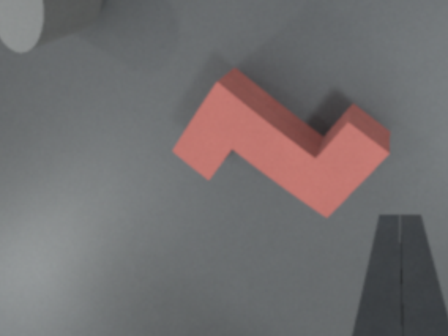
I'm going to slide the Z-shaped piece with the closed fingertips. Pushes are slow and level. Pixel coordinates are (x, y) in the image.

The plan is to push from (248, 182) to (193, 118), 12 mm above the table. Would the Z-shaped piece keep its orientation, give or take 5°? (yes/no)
no
